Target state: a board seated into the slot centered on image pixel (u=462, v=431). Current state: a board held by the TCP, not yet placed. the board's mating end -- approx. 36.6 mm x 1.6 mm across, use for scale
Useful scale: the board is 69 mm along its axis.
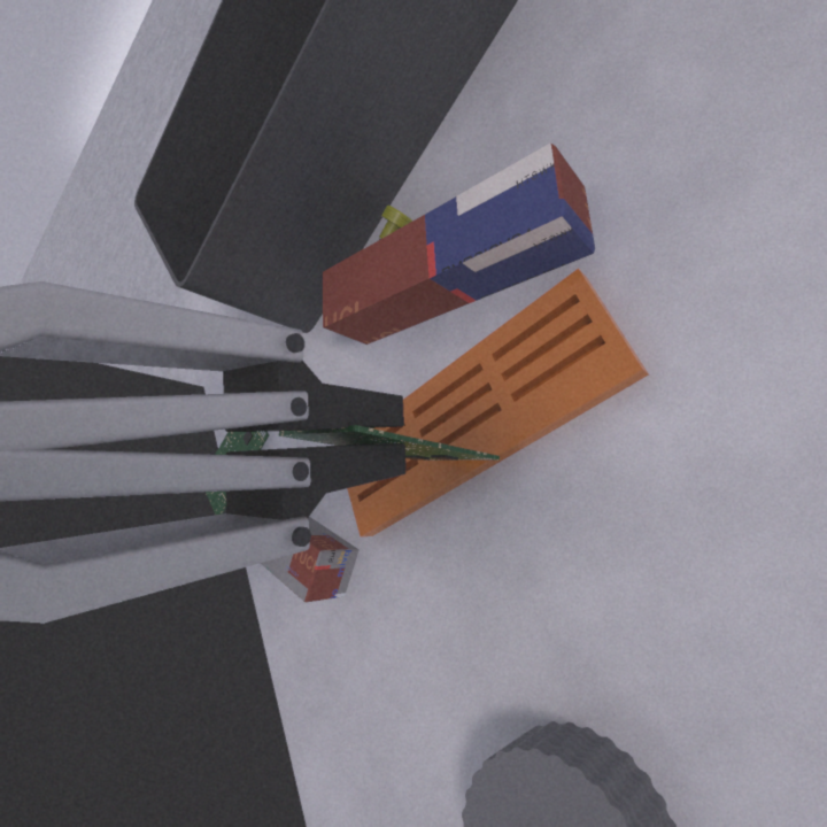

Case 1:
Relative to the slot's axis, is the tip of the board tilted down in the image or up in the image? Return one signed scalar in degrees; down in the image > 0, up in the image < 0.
0
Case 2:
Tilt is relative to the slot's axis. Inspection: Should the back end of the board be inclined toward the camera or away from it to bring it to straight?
The back end should be inclined 3° toward the camera.
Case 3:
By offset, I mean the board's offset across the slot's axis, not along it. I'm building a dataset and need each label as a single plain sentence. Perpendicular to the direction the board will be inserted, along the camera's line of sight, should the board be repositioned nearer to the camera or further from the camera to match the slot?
It should be repositioned further from the camera.
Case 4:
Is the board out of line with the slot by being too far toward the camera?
Yes
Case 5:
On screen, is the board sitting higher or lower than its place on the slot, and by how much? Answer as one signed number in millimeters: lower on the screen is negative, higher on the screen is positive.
-10.8 mm
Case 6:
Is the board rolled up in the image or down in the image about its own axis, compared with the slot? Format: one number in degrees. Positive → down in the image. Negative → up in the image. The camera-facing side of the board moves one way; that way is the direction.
28
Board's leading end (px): x=459, y=458
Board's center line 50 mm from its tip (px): x=363, y=440
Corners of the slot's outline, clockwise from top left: x=426, y=449, x=498, y=402, x=501, y=410, x=428, y=457
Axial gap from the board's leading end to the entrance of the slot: 6.1 mm
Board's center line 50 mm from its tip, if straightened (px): x=369, y=442
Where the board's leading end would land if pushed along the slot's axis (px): x=468, y=459
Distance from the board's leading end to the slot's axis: 12.3 mm
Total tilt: 3°
